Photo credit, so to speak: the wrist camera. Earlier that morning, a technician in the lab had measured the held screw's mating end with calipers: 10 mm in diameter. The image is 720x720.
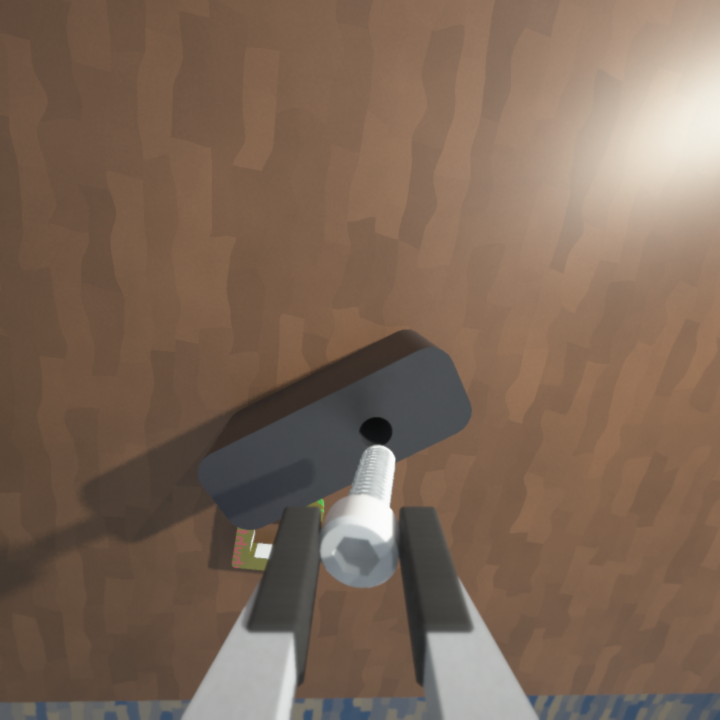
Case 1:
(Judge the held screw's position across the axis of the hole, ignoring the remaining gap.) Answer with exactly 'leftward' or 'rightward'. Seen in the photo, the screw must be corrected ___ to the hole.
rightward
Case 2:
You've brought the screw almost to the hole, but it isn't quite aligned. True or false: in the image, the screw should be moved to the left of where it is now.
False
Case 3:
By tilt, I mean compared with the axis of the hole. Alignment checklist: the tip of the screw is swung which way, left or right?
right
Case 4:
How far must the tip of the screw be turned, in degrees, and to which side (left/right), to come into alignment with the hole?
14 degrees, left
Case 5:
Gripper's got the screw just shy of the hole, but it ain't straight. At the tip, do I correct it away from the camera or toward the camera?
Toward
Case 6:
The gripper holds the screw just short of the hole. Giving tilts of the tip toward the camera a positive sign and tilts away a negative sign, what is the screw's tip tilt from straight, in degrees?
-7°
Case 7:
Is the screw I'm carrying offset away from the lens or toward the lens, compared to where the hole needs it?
It's offset away from the lens.
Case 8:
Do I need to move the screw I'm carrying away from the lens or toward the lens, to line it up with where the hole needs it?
I need to move it toward the lens.
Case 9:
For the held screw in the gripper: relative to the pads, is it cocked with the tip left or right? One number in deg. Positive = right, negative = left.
10
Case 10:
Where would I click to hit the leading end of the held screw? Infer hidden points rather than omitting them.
(378, 460)
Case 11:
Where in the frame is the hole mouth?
(375, 432)
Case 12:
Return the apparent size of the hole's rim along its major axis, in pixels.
34 px
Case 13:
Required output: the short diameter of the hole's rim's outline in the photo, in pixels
30 px
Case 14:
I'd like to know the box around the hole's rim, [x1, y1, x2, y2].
[358, 416, 392, 447]
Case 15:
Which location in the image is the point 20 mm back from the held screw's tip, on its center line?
(368, 503)
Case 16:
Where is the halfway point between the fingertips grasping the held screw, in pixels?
(360, 528)
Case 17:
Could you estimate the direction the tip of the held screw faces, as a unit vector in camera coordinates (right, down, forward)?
[0.17, -0.20, 0.96]
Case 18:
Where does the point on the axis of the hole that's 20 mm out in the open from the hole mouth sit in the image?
(386, 468)
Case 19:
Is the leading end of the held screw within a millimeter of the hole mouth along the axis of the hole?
No
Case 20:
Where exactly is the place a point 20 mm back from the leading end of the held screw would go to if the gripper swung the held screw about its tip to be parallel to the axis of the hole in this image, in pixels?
(390, 508)
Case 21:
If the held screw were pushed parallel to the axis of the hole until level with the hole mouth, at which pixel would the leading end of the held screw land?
(373, 440)
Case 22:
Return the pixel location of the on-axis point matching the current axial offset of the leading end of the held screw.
(381, 452)
